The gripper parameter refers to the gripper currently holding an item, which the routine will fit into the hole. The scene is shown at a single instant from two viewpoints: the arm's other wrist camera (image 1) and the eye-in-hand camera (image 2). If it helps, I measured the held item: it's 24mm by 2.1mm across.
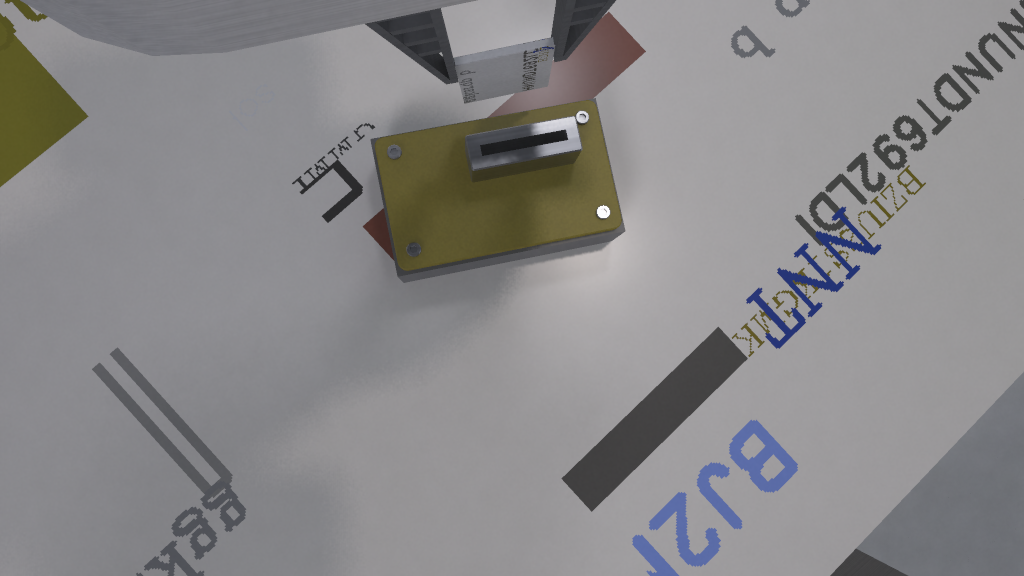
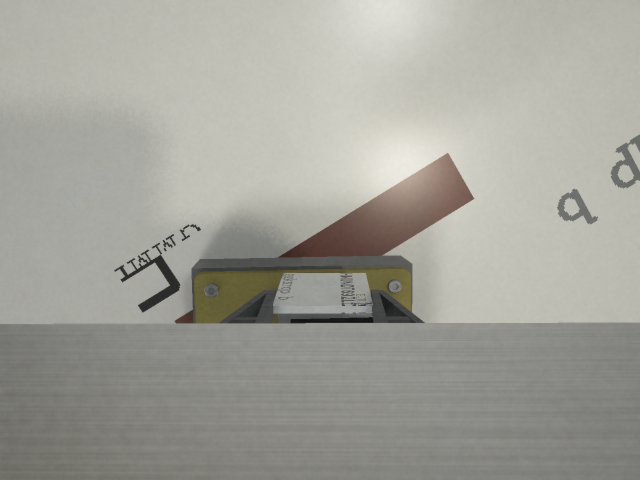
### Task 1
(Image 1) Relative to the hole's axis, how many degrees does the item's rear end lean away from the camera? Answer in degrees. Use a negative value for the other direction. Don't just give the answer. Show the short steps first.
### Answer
If it were straight, the item would be seen about 22° from end-on
It's seen about 16° from end-on
Its rear end leans 22 - 16 = 6° closer to the camera, so its leading end points farther from the camera
Answer: -6
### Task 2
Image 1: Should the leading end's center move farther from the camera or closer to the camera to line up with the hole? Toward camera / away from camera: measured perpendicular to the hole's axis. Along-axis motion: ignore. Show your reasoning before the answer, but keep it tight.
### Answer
Image 1: leading end at (505, 91), hole at (524, 142)
Image 2: leading end at (324, 276), hole at (332, 323)
Let g be the gap along the axis, d the offset away from image 1's camera, and s the offset to the right in image 1
s ≈ -8.2 mm
In image 1 it looks 12.0 mm out along the axis: 0.31 g + 0.95 d + 0.07 s = 12.0
In image 2 it looks -13.6 mm out along the axis: 0.26 g - 0.72 d + 0.64 s = -13.6
Solving: g = 2.4 mm, d = 12.5 mm
Answer: closer
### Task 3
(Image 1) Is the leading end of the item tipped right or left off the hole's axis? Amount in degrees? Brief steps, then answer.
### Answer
Leading end at (505, 91)
30 mm back along its center line: (504, 54)
If it were straight, that would be at (512, 43)
The difference has a component of 6.2 px left
At about 4.23 px/mm, that's 6.2 / 4.23 = 1.5 mm
Its rear end leans asin(1.5 / 30) = 3° that way, so its leading end points right
Answer: 3° right
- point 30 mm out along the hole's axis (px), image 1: (535, 104)
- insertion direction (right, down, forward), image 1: [-0.07, 0.09, 0.99]
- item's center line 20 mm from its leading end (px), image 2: (323, 295)
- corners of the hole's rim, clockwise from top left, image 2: (290, 319), (374, 317), (374, 327), (290, 329)
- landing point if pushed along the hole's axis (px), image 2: (323, 275)
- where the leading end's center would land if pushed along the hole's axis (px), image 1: (505, 94)
